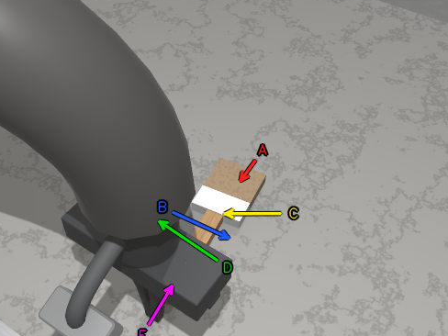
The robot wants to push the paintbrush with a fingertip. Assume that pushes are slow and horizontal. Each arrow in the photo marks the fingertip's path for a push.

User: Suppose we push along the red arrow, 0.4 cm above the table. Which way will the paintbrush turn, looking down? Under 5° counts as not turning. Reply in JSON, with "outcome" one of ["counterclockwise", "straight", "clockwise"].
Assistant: {"outcome": "straight"}
